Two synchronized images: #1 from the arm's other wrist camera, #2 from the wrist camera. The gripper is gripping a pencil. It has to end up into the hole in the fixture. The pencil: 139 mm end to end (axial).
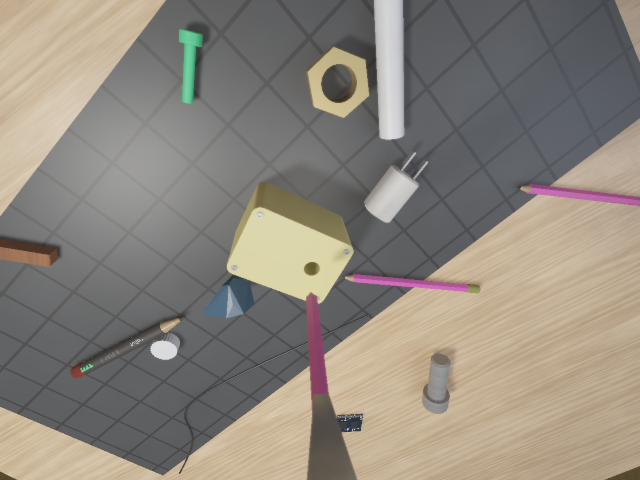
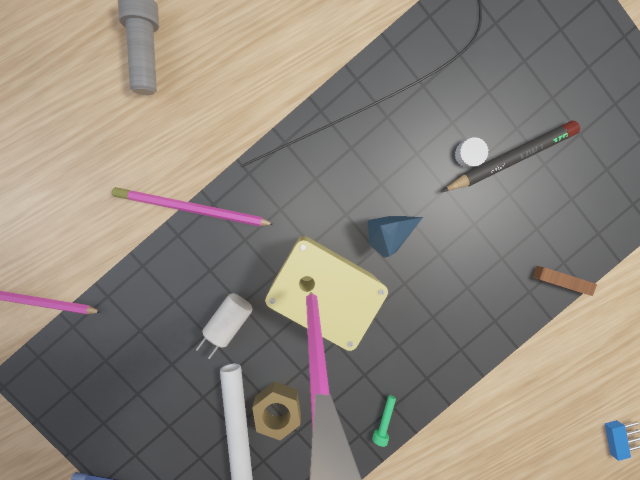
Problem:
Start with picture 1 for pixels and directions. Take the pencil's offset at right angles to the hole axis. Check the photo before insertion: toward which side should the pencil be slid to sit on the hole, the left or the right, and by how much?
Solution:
The right, 2.6 mm

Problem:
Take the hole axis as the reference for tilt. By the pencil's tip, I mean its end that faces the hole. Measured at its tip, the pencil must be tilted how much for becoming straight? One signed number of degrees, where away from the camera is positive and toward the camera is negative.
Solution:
-12°

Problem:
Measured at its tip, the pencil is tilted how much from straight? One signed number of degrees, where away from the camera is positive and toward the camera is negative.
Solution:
+12°
